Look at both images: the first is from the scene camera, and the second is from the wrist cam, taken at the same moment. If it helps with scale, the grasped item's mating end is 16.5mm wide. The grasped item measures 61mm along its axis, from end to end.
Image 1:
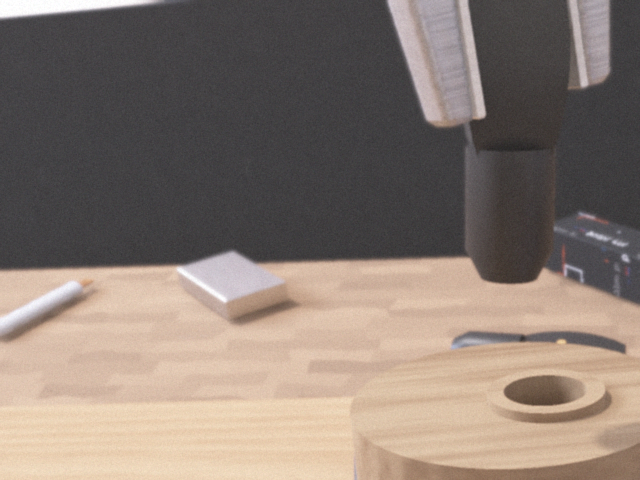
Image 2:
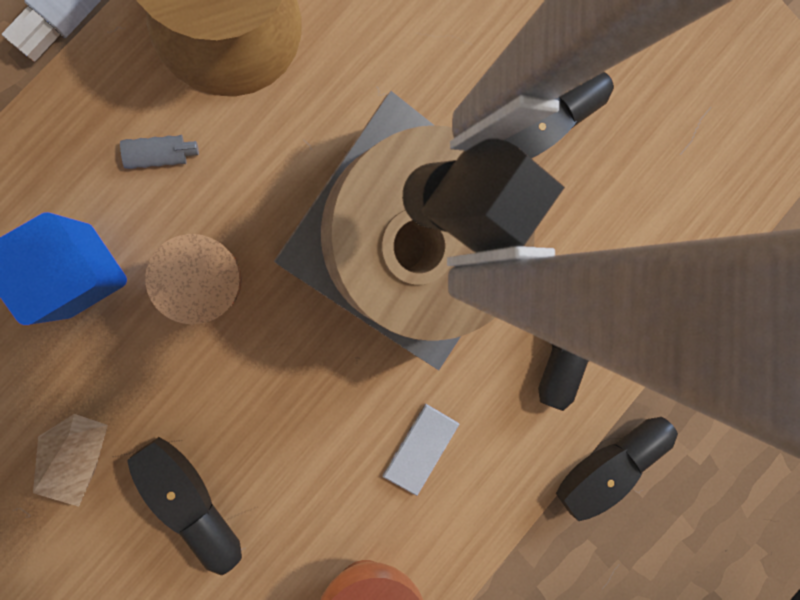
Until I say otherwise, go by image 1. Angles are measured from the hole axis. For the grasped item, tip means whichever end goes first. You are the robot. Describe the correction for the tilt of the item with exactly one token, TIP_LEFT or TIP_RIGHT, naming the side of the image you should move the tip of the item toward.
TIP_RIGHT

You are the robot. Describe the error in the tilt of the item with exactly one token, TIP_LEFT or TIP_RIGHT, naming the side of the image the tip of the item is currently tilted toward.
TIP_LEFT

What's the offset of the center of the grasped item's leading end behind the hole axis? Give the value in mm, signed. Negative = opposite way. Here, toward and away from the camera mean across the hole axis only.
-14.4

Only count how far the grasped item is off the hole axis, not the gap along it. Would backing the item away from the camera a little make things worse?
No

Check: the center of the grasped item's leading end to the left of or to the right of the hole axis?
left

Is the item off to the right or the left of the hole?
It's off to the left.

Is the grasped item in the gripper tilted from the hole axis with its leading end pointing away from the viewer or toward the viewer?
toward

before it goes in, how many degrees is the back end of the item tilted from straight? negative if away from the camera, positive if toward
-2°

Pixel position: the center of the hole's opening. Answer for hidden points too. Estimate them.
[544, 390]

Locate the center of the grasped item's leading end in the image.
[508, 277]

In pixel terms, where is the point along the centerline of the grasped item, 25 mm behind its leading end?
[510, 146]

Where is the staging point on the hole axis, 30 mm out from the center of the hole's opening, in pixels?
[535, 251]

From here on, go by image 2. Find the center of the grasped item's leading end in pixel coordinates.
[427, 195]

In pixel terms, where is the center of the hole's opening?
[419, 246]

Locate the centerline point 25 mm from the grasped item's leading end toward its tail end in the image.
[457, 197]

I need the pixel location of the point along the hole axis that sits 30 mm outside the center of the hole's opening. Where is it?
[452, 247]

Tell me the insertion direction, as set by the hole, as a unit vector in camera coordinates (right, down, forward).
[-0.26, -0.10, 0.96]

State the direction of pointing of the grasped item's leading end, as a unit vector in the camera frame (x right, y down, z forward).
[-0.23, -0.18, 0.96]

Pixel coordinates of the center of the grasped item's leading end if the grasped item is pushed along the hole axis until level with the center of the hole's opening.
[398, 202]

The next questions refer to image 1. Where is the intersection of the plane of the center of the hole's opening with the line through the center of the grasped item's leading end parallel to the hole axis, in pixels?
[519, 418]
